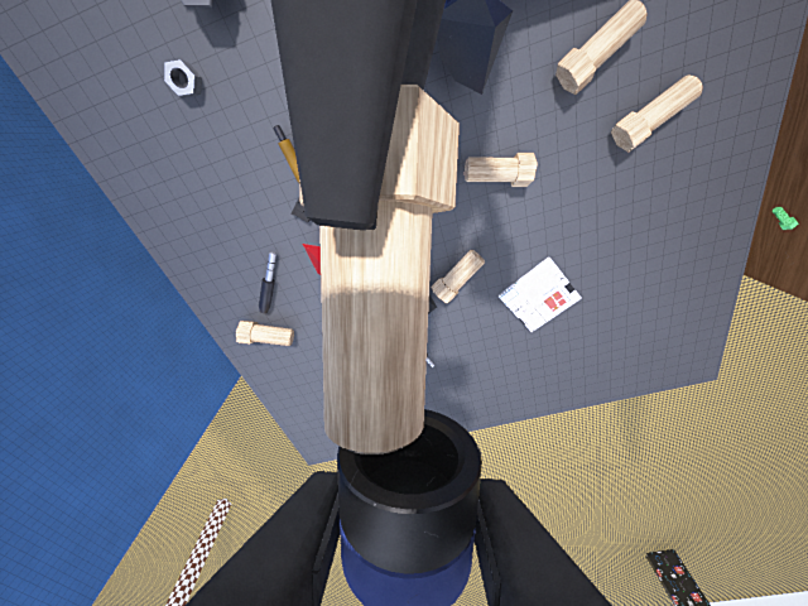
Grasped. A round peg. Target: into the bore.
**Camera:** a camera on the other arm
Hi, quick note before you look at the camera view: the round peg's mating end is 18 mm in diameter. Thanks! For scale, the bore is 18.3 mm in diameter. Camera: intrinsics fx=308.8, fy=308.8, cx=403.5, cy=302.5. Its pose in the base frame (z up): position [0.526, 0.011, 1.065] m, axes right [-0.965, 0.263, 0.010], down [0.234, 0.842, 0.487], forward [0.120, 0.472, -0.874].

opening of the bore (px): (409, 447)
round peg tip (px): (374, 426)
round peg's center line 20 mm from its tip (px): (375, 321)
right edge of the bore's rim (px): (457, 447)
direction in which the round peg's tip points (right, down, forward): [-0.03, 0.98, 0.18]
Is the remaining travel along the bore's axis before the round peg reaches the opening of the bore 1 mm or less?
no
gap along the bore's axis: 3.9 mm
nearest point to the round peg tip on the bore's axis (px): (409, 429)
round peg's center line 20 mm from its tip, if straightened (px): (374, 323)
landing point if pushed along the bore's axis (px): (374, 444)
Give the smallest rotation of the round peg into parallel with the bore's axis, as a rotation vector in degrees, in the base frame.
[-5, 1, 0]
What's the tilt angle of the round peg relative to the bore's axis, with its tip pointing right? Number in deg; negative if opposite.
0
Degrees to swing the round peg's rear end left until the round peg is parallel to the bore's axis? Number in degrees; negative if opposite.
0
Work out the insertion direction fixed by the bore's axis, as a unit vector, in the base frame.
[0.28, 0.93, 0.25]
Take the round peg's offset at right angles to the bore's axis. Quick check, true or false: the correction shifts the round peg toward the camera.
True
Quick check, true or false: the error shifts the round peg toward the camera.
False
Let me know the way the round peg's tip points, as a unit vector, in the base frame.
[0.28, 0.90, 0.33]
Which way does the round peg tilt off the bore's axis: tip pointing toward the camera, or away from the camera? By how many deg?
5° toward
